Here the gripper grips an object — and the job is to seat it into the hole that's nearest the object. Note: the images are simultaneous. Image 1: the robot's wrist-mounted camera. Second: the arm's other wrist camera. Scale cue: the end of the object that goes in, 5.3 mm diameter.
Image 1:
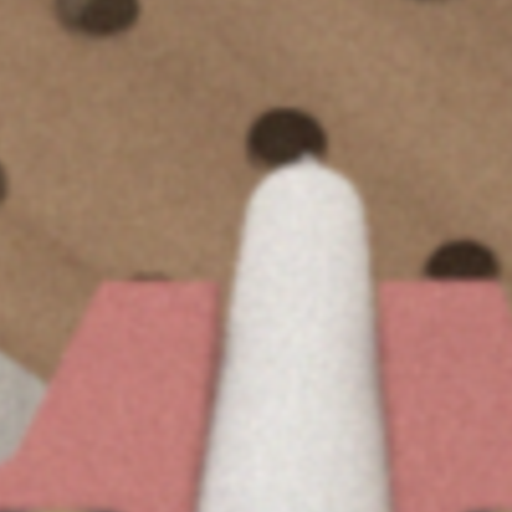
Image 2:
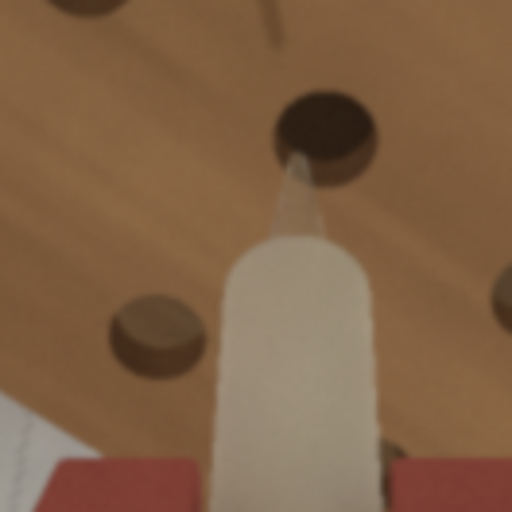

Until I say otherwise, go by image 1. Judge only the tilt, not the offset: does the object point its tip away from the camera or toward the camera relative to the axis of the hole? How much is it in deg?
Away, 5 degrees
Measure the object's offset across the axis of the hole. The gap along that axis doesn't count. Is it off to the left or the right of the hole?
right
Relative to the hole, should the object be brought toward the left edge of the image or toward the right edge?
It should be brought toward the left edge.
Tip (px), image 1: [307, 160]
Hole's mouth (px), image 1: [286, 146]
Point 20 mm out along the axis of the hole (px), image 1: [281, 231]
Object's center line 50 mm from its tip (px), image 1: [299, 391]
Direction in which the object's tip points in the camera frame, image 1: [0.00, -0.32, 0.95]
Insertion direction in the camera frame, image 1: [0.00, -0.40, 0.91]
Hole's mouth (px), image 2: [325, 140]
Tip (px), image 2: [297, 158]
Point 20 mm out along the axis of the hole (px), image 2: [327, 264]
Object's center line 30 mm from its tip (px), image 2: [296, 407]
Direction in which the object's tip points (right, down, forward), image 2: [0.00, -0.61, 0.80]
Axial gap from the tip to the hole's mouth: 3.5 mm
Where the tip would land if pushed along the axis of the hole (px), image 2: [298, 139]
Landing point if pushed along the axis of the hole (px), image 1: [307, 147]
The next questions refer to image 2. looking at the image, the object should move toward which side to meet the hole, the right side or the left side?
the right side
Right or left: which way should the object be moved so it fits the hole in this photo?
right
